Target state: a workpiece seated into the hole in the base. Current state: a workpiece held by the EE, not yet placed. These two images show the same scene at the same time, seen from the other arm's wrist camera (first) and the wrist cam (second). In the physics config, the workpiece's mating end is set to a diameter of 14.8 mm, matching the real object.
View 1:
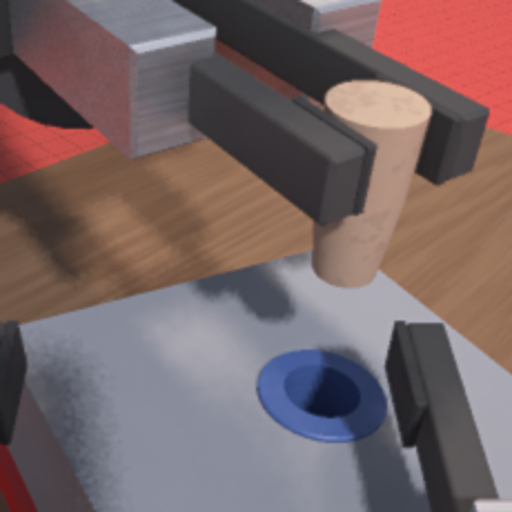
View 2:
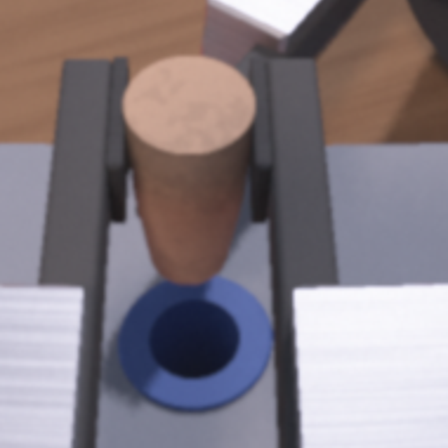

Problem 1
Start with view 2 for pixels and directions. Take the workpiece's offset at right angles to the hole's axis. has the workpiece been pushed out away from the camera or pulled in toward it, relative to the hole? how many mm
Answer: pulled in toward the camera, 0.9 mm

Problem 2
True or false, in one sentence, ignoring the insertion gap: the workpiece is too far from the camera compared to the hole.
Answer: False, it is not too far from the camera.

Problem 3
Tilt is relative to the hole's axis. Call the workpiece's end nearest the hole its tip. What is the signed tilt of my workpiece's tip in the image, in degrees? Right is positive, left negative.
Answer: -4°

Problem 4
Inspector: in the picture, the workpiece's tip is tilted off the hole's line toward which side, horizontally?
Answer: Left

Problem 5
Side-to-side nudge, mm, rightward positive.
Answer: -0.9 mm

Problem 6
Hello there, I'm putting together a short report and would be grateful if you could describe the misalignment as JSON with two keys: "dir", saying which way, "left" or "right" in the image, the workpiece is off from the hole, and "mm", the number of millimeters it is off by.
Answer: {"dir": "right", "mm": 0.9}

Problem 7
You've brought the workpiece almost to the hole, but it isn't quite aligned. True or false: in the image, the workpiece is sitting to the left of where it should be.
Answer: False

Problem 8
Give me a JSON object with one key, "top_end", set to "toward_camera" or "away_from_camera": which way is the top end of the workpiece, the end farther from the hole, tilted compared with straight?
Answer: {"top_end": "away_from_camera"}

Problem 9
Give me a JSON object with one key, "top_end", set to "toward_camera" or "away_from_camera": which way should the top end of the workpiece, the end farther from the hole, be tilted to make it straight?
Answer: {"top_end": "toward_camera"}

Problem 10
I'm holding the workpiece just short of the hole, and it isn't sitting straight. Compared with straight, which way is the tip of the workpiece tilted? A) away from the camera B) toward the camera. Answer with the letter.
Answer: B
